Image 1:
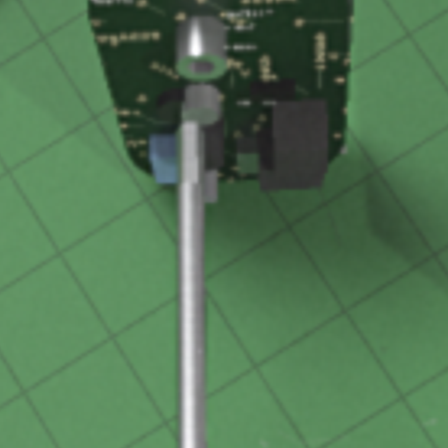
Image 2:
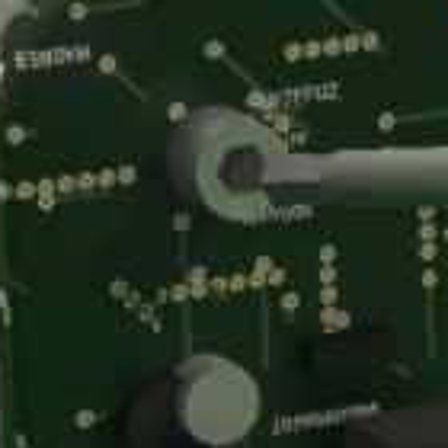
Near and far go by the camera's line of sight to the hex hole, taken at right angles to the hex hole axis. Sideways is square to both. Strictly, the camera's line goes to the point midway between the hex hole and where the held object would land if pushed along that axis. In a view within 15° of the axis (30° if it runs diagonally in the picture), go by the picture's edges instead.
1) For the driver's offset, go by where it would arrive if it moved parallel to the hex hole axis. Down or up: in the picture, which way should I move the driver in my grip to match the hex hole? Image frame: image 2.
down
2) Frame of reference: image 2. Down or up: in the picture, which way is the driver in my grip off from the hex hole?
up
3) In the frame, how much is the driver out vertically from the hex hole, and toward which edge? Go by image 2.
0.6 mm, toward the top edge
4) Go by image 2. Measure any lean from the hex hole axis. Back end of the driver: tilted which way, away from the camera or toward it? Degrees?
Toward the camera, 7°
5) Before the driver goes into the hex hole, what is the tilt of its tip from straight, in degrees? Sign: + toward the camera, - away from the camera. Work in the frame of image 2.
-7°
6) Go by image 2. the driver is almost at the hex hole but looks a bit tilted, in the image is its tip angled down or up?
its tip is angled down.
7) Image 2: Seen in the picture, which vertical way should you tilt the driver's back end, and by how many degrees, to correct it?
Down, 11°
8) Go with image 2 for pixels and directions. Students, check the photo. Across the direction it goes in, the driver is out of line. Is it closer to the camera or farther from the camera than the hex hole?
Closer
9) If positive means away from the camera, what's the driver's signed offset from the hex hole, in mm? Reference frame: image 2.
-2.3 mm
